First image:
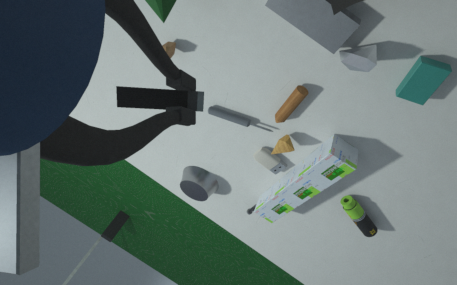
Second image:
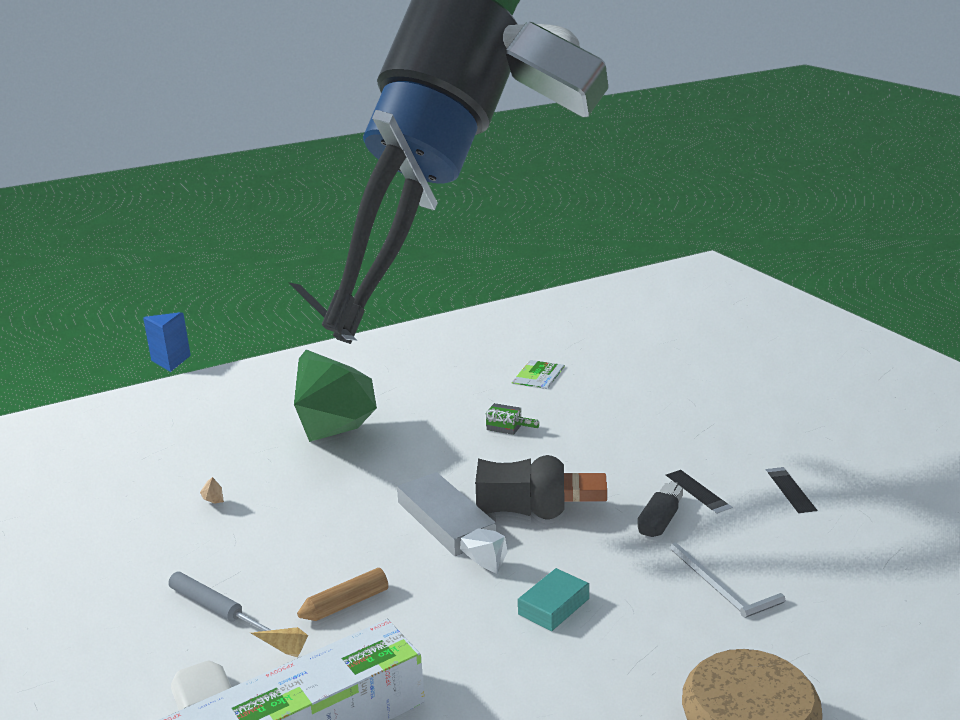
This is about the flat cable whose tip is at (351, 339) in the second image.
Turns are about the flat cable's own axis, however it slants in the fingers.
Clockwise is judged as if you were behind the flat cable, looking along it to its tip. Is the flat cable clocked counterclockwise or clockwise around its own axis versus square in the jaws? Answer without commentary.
clockwise
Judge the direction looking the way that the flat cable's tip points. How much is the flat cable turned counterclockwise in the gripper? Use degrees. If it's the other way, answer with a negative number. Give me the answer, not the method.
-18
